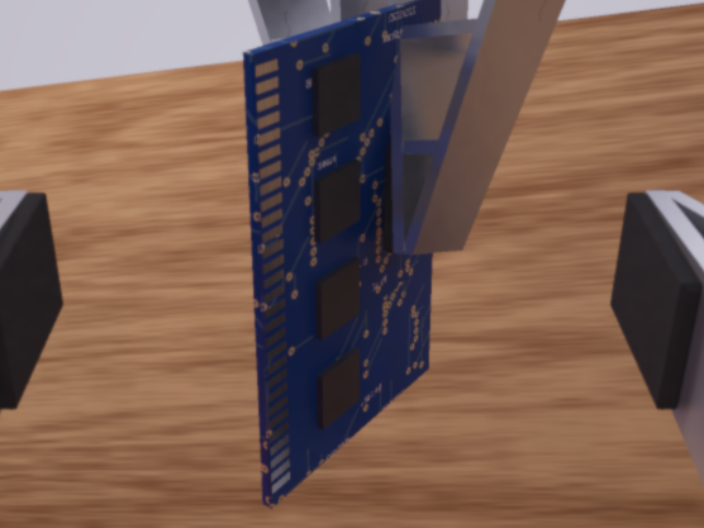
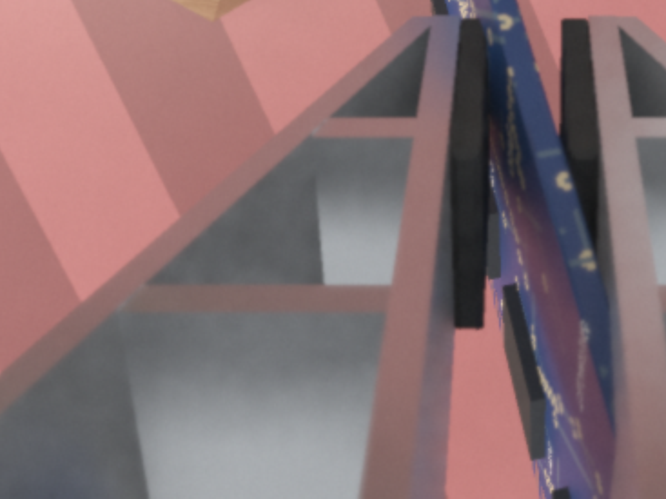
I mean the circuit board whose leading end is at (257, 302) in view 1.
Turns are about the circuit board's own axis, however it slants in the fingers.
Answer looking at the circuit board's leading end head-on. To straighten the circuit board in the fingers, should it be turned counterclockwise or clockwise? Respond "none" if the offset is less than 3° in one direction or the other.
counterclockwise

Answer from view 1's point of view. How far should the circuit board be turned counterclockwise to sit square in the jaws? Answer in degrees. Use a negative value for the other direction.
13

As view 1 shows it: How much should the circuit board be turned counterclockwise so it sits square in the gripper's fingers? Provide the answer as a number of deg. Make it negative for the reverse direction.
13
